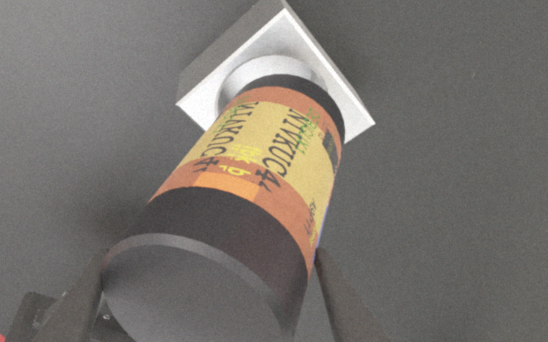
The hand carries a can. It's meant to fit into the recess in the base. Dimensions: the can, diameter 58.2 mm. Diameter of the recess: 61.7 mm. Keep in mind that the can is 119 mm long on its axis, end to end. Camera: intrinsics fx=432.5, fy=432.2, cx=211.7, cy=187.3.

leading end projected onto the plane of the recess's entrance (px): (274, 94)
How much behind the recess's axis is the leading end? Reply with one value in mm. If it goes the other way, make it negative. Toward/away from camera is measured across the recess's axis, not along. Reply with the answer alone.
-8.2
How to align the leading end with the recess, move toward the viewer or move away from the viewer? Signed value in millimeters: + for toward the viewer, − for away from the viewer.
-8.2
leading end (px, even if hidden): (284, 130)
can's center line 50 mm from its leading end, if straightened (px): (300, 193)
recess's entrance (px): (271, 109)
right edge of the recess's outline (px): (325, 94)
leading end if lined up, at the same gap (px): (279, 145)
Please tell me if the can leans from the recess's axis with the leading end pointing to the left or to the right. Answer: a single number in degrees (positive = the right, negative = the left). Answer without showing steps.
19
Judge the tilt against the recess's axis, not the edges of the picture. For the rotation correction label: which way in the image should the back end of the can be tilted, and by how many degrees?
Right, 19°
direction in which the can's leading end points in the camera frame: [0.35, -0.55, 0.76]
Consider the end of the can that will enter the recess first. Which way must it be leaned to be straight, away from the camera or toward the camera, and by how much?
Toward the camera, 8°
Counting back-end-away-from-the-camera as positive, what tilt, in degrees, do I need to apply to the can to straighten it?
8 degrees
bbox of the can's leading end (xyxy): [231, 76, 341, 176]
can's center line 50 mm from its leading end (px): (255, 185)
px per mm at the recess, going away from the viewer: 1.6
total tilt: 21 degrees
